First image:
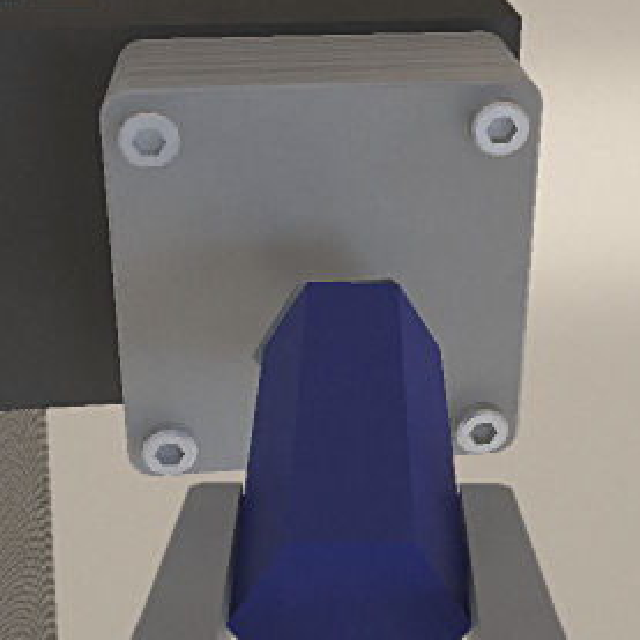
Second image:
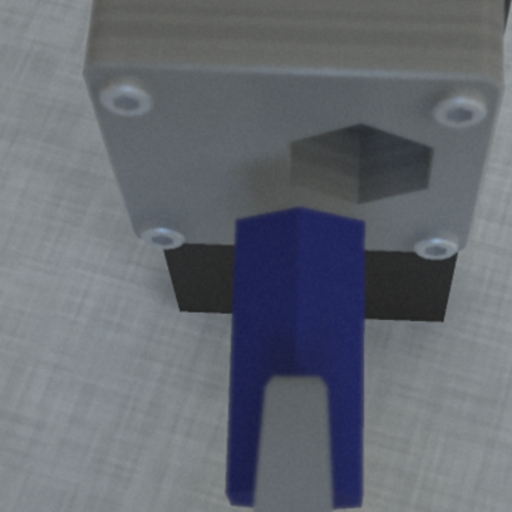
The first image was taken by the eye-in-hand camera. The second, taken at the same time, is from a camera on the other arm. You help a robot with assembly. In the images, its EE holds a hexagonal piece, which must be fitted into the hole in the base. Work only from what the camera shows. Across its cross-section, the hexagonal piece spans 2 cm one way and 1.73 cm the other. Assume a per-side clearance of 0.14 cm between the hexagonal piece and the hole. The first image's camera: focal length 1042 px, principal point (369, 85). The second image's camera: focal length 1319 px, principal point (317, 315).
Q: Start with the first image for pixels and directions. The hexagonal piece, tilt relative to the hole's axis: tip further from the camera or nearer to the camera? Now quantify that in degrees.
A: 1 degree nearer

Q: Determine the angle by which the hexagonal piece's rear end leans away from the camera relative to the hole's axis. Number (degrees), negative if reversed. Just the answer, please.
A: 1

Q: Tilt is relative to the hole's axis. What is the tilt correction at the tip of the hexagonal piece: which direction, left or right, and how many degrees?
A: Left, 6°

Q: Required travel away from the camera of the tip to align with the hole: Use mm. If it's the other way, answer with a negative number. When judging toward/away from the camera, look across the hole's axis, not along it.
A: 7.6

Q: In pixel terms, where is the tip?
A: (352, 348)

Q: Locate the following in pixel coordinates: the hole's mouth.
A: (345, 351)

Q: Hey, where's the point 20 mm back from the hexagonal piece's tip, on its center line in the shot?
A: (351, 475)

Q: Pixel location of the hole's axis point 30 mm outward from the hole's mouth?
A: (373, 528)

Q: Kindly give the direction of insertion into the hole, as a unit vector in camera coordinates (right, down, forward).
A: [-0.11, -0.34, 0.93]

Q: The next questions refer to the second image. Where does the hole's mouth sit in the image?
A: (359, 166)

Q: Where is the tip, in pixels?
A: (301, 233)

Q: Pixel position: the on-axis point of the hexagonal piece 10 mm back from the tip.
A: (299, 302)

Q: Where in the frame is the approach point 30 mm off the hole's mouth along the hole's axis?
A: (351, 366)

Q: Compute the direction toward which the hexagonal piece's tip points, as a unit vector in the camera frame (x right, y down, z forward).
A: [0.02, -0.96, 0.29]

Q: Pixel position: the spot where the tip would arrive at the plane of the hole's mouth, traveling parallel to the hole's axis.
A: (304, 164)

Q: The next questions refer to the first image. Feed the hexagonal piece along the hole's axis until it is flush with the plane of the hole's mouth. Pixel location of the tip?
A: (343, 297)
